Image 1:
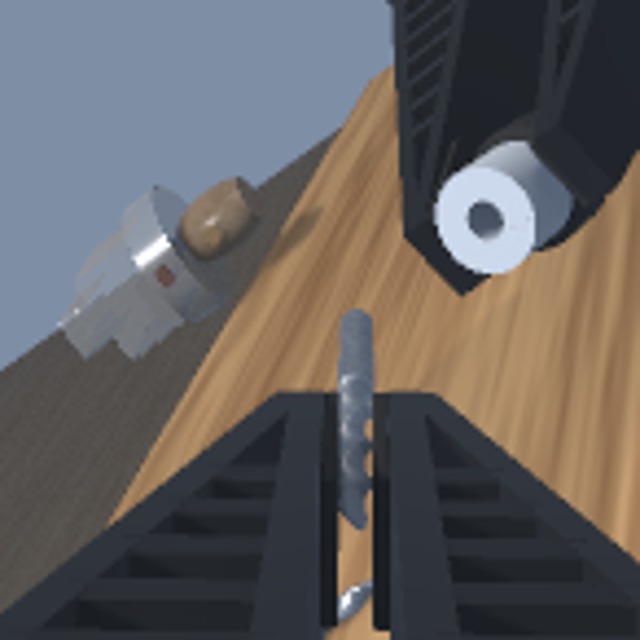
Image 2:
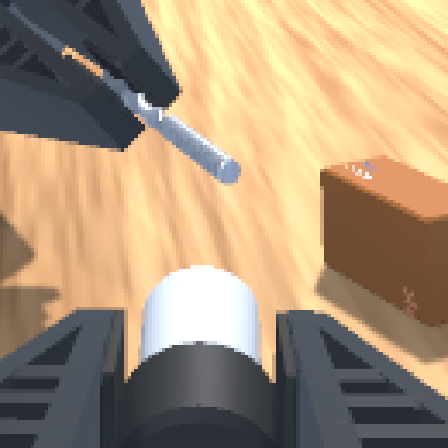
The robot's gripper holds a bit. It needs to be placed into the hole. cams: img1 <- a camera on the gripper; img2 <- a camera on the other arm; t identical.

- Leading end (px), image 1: (356, 324)
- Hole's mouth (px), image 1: (485, 220)
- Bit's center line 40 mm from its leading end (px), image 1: (355, 465)
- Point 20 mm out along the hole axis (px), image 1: (416, 272)
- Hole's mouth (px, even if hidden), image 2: (201, 316)
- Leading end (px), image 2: (230, 172)
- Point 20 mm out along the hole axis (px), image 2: (203, 212)
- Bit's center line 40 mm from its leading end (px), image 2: (126, 93)
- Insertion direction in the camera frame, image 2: [0.02, 0.31, -0.95]
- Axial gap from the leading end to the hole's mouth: 30.1 mm
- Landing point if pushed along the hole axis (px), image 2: (232, 321)
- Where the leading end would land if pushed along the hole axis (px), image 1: (467, 239)

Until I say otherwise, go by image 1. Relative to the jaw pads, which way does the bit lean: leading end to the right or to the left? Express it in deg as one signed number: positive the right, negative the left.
0

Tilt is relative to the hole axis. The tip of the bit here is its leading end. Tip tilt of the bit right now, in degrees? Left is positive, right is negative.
+25°

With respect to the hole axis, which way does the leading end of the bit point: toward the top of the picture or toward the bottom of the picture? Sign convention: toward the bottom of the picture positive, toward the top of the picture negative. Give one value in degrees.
5

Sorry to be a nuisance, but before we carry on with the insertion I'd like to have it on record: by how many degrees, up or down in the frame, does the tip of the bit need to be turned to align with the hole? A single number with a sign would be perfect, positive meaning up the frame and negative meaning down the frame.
+5°

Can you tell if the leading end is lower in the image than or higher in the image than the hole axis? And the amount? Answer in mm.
Lower, 2.5 mm

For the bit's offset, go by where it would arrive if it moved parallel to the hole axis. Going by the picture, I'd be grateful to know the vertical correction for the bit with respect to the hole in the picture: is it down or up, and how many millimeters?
Up, 2.5 mm

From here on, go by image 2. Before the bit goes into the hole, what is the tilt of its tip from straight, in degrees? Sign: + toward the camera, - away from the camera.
+12°

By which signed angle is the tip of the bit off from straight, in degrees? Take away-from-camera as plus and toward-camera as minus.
-12°
